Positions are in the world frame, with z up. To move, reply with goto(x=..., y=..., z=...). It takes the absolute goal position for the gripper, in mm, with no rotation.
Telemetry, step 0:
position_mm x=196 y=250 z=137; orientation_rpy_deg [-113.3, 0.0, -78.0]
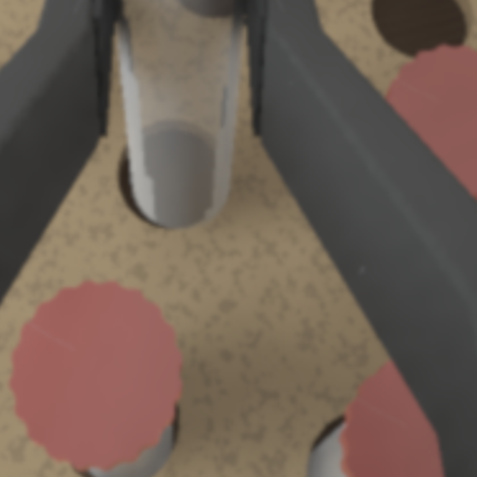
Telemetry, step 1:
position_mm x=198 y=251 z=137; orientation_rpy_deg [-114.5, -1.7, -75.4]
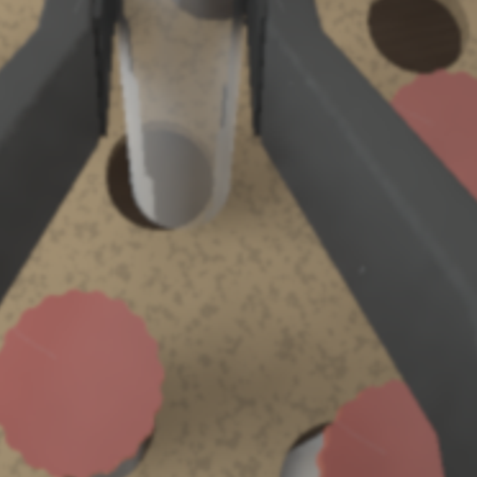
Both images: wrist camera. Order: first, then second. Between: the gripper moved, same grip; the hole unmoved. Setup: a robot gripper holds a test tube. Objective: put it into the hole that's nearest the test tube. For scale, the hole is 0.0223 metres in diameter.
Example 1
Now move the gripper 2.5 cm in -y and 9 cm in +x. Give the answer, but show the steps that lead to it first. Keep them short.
Now at x=198 y=251 z=137
Move by x=90 y=-25 z=0
x: 198 + 90 = 288
y: 251 - 25 = 226
z: 137 + 0 = 137
So: goto(x=288, y=226, z=137)
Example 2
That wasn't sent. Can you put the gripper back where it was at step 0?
goto(x=196, y=250, z=137)
